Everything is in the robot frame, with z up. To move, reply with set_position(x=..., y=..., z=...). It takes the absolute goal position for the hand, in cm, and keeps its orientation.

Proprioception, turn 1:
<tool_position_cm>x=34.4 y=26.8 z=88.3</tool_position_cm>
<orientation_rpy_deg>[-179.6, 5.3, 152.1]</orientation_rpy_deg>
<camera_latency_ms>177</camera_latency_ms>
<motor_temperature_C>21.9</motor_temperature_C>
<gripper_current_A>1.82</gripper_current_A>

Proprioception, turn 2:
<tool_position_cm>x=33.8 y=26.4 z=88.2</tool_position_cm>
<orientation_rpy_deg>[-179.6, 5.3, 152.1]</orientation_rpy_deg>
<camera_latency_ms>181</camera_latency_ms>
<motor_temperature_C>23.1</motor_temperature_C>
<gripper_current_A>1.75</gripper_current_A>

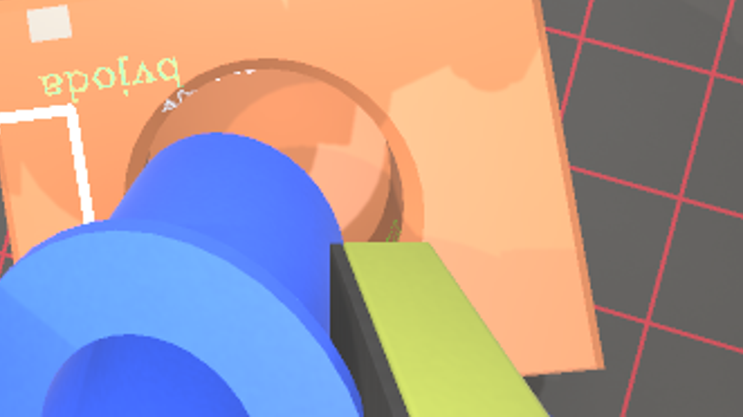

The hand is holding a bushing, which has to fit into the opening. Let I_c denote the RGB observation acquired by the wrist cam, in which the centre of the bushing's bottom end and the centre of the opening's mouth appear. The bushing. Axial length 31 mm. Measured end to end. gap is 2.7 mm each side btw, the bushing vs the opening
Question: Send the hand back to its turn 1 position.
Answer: set_position(x=34.4, y=26.8, z=88.3)
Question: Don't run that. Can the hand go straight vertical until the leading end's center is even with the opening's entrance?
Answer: set_position(x=33.8, y=26.4, z=87.9)
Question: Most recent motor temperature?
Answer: 23.1 C
